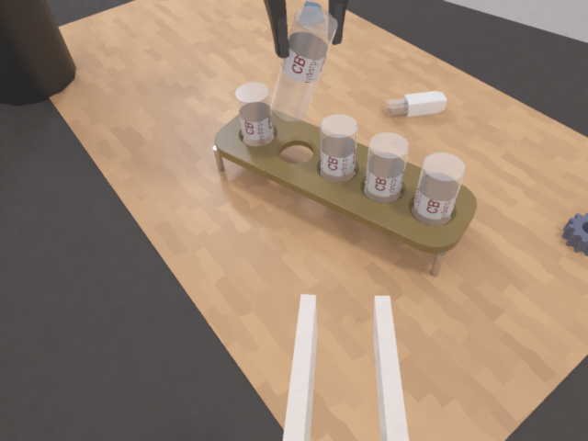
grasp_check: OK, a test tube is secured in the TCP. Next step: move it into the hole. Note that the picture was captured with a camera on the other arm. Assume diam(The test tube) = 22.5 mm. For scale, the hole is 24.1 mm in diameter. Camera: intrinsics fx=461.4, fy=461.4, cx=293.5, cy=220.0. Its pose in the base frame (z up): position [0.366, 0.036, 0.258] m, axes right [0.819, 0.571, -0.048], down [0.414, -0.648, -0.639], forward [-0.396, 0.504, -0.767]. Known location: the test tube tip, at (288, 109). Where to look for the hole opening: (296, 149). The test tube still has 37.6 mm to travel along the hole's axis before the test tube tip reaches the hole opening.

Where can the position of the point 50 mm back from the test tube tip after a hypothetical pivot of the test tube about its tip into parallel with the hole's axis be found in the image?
(283, 32)
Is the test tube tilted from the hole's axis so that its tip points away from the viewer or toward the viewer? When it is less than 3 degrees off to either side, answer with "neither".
Away
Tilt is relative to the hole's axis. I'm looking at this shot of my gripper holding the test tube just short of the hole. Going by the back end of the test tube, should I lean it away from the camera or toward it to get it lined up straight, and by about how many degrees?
Away from the camera, 7°
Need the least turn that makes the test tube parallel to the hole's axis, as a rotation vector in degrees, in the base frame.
[4, -17, 0]
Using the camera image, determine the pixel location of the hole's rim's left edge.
(278, 150)
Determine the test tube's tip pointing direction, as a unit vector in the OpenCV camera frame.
[-0.23, 0.53, 0.81]
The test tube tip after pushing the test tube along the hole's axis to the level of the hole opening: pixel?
(291, 154)
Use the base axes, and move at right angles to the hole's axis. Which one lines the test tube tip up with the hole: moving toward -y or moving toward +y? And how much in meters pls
+y, 0.0059 m
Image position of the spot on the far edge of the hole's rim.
(295, 138)
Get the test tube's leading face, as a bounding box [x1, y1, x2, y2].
[272, 97, 304, 121]
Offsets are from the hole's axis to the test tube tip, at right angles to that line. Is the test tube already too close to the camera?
Yes
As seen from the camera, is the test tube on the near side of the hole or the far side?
near
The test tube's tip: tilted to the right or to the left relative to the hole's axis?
Left
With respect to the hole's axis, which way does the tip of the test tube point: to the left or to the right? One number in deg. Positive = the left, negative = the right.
16
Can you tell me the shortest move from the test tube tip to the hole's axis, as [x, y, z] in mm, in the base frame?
[-0.5, 5.9, 0.0]
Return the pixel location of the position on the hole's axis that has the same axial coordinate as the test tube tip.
(293, 104)
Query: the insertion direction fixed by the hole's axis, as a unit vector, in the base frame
[0.00, 0.00, -1.00]
